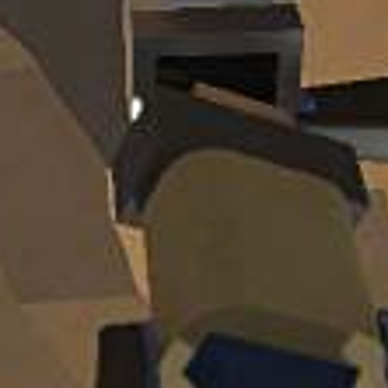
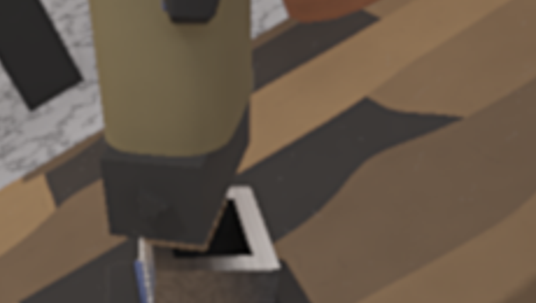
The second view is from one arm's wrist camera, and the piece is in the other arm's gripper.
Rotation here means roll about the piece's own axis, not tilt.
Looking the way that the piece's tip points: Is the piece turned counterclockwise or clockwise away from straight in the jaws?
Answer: clockwise

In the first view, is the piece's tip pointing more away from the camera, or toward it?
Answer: away

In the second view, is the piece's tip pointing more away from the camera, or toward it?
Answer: away

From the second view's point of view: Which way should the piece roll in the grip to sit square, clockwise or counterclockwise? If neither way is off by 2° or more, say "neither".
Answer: counterclockwise

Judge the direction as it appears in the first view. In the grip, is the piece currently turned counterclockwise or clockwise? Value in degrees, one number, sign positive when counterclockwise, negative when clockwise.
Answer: -23
